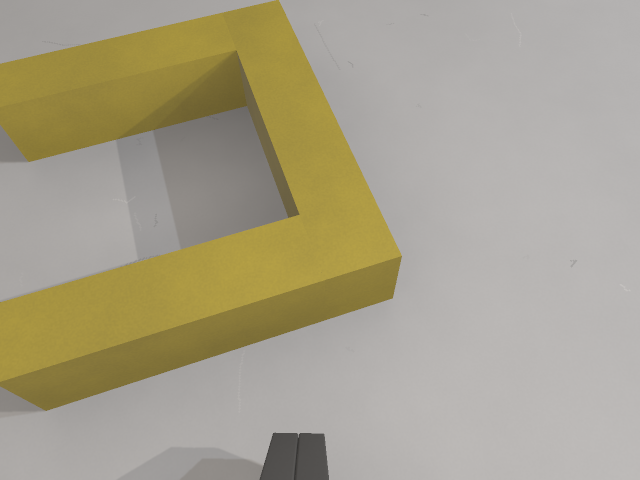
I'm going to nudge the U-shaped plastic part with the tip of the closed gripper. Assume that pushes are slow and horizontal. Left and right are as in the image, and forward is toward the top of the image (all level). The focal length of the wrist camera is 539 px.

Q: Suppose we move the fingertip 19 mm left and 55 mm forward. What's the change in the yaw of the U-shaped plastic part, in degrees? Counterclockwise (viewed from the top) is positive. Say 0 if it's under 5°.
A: 0

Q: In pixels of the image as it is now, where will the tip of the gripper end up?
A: [244, 277]

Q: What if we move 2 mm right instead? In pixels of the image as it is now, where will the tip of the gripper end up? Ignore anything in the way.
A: [307, 455]

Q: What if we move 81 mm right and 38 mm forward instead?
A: [561, 324]

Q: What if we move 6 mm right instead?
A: [319, 455]
